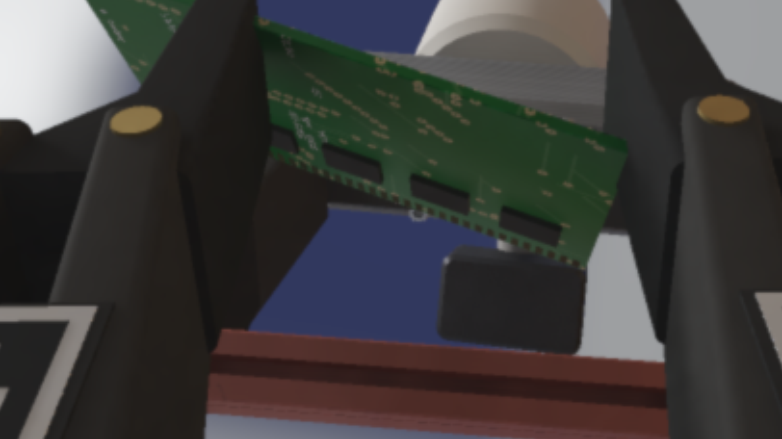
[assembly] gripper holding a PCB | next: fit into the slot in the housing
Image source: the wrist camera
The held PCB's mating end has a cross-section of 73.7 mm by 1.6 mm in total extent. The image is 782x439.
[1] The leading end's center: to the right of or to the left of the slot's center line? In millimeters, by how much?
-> 9 mm left
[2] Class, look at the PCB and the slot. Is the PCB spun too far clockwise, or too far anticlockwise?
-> clockwise
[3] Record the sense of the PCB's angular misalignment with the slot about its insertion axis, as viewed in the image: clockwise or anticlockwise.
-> clockwise
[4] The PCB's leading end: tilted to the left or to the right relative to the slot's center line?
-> Left
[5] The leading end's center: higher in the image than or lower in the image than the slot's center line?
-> Higher
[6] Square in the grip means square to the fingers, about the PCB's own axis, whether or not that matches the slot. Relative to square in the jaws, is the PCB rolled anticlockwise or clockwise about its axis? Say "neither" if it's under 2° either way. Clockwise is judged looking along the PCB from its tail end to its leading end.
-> Clockwise
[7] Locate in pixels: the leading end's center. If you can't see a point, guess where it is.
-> x=368, y=188
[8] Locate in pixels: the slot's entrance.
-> x=426, y=380
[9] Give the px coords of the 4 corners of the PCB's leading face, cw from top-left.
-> x=176, y=113, x=578, y=258, x=575, y=267, x=171, y=122
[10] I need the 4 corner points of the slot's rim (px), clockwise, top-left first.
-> x=194, y=351, x=671, y=388, x=671, y=409, x=191, y=371
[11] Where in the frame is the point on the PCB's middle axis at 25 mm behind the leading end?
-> x=354, y=130
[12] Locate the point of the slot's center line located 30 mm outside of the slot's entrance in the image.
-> x=406, y=346
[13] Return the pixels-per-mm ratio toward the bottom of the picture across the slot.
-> 6.7
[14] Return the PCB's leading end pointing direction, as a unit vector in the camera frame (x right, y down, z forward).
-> [0.00, 0.45, 0.89]
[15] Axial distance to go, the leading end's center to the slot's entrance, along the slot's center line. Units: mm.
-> Unclear when looking along the axis: about 0 to 10 mm. A look from the side would help.
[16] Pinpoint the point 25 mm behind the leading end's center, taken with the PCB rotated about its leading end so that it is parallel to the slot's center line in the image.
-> x=344, y=133
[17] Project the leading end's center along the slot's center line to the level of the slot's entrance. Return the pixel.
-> x=374, y=200
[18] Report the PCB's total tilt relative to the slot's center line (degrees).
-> 3
